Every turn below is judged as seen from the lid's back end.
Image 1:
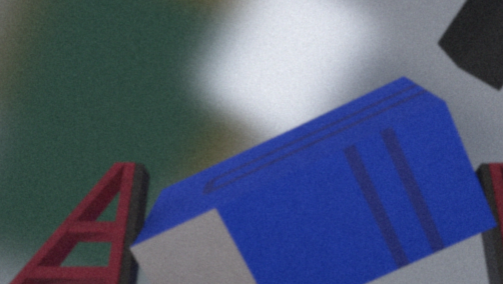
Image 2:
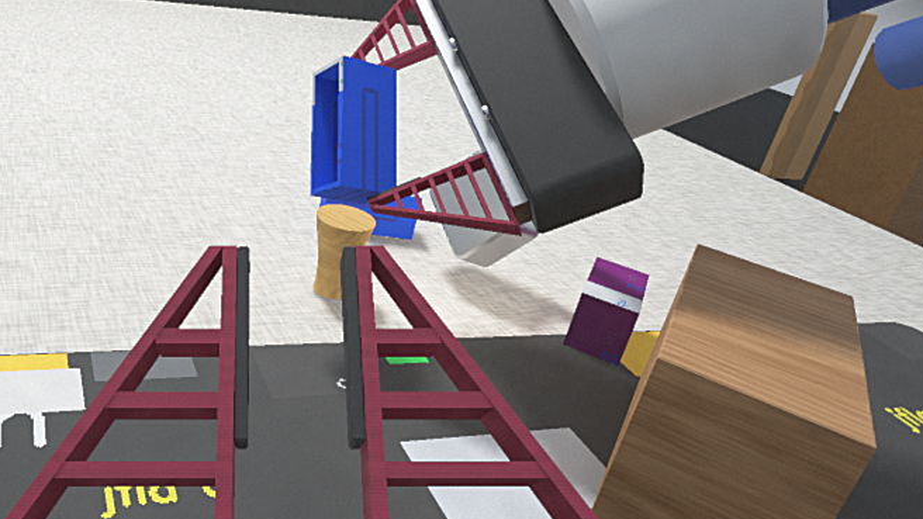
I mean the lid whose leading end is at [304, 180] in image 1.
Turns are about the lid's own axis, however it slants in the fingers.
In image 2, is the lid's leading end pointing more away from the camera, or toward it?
Toward
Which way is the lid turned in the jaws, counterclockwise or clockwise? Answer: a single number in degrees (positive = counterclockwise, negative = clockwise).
25
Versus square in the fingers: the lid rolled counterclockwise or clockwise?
Counterclockwise
